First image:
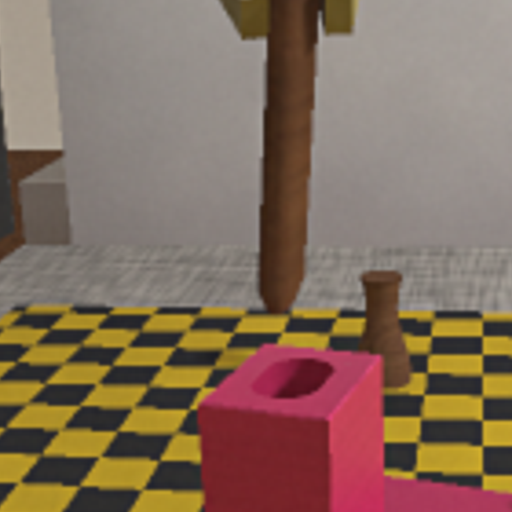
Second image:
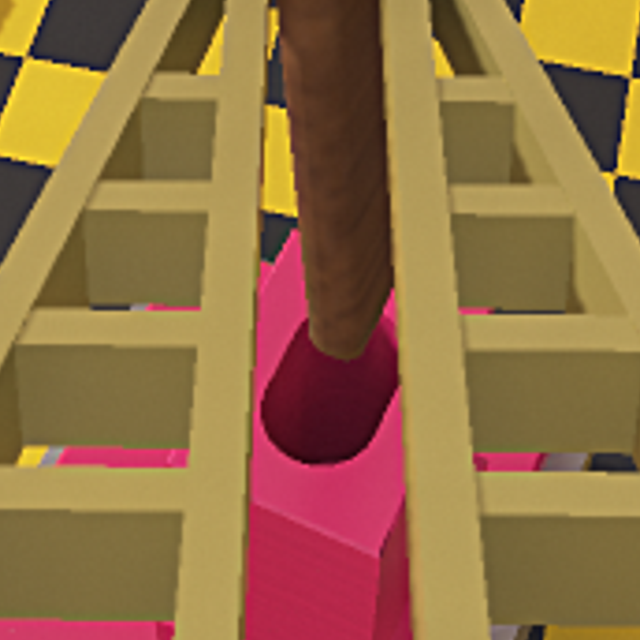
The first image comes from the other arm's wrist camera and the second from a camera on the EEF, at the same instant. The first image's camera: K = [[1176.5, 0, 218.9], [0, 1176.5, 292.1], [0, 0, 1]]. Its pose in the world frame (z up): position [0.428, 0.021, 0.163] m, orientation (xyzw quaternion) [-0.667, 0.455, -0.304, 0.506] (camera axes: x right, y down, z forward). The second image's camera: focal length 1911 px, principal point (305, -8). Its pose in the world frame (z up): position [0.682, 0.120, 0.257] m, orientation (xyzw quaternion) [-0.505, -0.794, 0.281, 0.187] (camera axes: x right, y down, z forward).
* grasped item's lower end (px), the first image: (280, 305)
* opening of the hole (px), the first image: (293, 377)
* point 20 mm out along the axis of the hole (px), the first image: (288, 262)
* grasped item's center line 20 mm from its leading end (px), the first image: (285, 190)
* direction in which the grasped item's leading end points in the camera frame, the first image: [-0.02, 0.92, 0.40]
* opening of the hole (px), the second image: (334, 382)
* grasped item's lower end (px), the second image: (355, 329)
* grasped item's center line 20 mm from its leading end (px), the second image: (345, 189)
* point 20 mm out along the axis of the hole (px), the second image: (340, 274)
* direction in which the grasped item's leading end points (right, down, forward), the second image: [0.06, 0.71, 0.70]
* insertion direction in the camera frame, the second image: [-0.01, 0.64, 0.77]
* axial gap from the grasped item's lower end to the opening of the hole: 12.3 mm
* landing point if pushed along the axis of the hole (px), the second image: (351, 392)
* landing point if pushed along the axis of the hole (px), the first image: (283, 375)
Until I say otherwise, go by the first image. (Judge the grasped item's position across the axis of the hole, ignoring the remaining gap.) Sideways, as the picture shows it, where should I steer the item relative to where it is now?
Further right
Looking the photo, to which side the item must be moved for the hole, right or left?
Right
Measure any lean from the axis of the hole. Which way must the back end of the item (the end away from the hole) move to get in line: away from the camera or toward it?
Away from the camera
